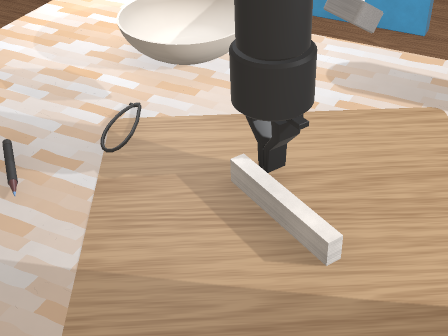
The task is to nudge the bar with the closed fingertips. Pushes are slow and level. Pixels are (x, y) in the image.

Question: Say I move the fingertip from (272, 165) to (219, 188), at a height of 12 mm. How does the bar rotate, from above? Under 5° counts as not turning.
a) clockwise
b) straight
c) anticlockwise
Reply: c
